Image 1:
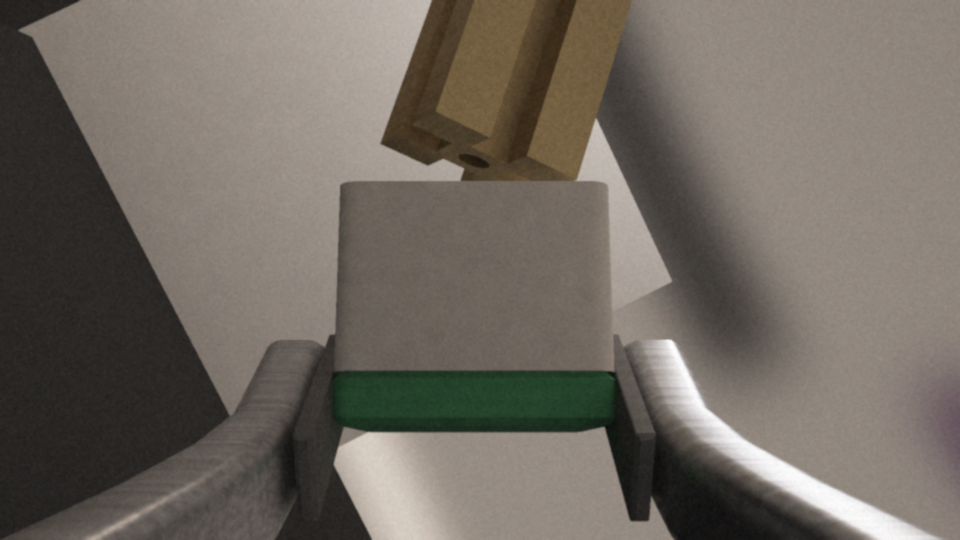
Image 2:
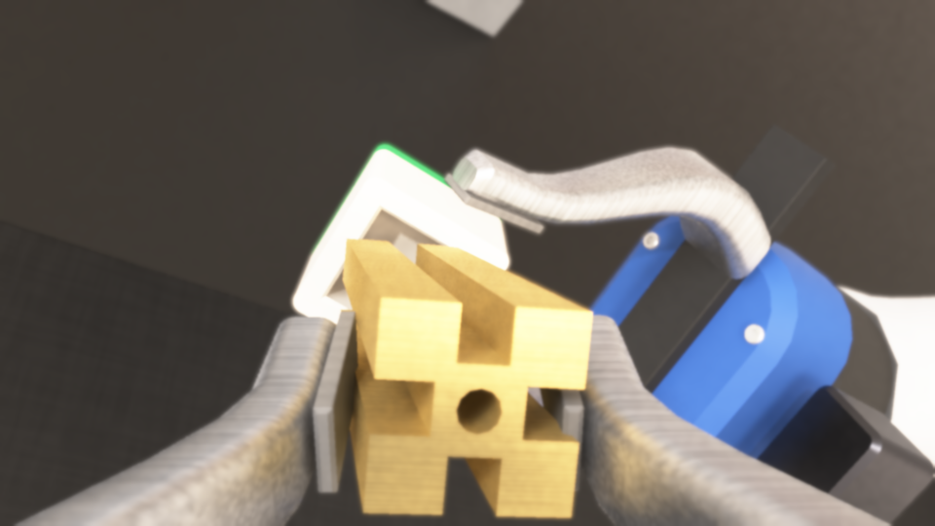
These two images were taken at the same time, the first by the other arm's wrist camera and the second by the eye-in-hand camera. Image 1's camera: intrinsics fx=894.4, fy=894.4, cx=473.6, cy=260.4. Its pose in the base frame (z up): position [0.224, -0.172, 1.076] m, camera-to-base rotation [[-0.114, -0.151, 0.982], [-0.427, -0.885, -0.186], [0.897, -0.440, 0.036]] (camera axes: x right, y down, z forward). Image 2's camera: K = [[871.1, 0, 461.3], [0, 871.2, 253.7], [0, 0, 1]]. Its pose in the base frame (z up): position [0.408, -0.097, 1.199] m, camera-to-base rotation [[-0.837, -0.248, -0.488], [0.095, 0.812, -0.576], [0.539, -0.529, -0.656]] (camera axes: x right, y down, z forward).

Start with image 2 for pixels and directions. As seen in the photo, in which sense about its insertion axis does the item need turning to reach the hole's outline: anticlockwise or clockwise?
clockwise
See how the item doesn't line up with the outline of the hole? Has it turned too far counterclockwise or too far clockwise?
counterclockwise
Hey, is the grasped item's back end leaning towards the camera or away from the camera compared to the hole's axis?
Towards
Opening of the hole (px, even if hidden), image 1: [474, 216]
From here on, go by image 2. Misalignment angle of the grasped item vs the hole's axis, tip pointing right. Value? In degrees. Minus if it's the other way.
-7
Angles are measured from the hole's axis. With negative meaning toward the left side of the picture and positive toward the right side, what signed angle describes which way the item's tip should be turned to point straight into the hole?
+7°
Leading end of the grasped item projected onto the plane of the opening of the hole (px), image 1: [473, 216]
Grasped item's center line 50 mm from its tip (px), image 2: [438, 355]
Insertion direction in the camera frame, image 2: [-0.02, -0.35, 0.94]
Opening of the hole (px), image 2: [400, 282]
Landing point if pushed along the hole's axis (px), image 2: [400, 282]
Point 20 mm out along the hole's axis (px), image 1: [474, 70]
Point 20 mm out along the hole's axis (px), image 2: [394, 328]
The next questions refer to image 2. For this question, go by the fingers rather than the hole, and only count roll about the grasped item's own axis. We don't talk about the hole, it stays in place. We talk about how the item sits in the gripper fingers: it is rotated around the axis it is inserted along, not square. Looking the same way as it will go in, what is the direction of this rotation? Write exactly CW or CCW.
CW
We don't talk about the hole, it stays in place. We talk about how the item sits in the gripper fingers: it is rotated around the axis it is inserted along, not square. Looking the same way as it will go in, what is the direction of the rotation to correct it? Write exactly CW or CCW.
CCW
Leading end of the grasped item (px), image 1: [473, 161]
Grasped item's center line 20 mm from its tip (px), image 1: [518, 26]
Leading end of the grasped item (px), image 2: [397, 298]
